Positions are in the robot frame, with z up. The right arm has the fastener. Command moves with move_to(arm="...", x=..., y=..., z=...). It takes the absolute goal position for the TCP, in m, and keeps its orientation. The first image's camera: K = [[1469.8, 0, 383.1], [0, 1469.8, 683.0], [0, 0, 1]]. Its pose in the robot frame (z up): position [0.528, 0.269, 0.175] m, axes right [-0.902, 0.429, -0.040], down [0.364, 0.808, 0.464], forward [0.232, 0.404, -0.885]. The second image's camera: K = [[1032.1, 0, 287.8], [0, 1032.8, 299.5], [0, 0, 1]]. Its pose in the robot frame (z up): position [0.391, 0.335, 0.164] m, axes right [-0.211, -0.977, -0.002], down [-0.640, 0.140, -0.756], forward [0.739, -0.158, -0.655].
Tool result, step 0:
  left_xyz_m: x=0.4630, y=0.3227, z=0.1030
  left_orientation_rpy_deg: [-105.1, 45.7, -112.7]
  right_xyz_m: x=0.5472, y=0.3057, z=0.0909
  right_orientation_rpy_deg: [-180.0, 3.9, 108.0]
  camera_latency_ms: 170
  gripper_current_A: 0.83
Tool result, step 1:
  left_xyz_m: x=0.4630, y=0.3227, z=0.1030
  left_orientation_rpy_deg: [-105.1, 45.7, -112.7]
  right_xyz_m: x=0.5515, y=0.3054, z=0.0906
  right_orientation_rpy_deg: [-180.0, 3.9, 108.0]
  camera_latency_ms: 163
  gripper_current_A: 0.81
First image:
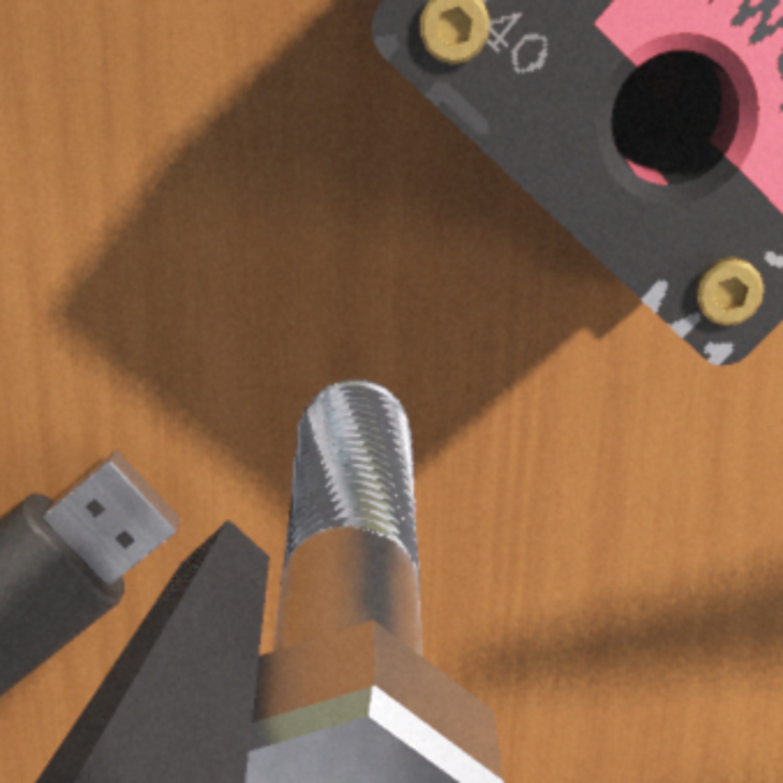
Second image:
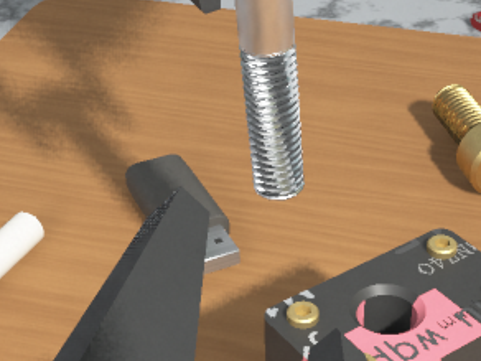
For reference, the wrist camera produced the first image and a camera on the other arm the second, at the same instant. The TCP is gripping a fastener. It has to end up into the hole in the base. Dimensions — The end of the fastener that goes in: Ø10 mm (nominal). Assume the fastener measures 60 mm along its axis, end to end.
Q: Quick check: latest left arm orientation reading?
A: [-105.1, 45.7, -112.7]
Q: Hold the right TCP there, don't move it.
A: move_to(arm="right", x=0.5515, y=0.3054, z=0.0906)
